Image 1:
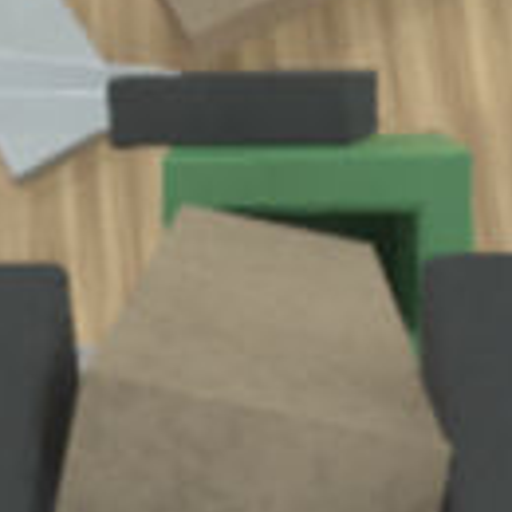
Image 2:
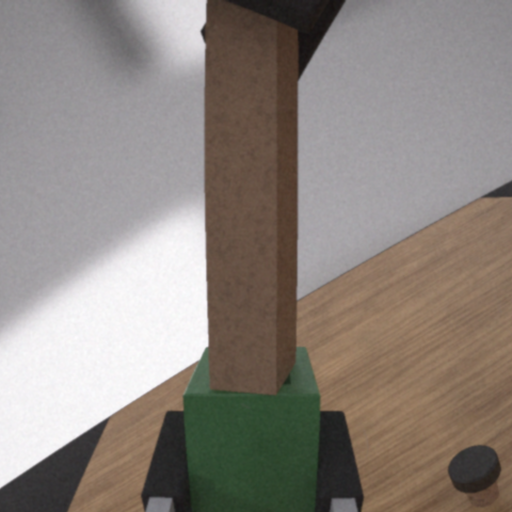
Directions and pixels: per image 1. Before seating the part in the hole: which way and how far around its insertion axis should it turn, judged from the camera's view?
counterclockwise 14°
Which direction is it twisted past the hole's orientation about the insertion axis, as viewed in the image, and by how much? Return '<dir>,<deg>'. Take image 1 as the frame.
clockwise,14
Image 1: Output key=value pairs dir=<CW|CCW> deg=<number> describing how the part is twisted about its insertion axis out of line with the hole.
dir=CW deg=14
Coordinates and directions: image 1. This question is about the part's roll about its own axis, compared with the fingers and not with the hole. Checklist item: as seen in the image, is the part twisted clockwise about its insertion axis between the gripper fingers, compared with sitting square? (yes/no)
Yes
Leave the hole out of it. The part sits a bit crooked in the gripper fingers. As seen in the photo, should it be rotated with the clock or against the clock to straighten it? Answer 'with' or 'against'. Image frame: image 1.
against
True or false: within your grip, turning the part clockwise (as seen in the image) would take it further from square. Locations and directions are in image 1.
True
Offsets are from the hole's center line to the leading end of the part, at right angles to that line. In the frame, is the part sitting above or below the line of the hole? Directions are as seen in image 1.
Below
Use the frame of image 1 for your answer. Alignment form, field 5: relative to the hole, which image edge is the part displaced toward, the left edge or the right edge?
Left edge
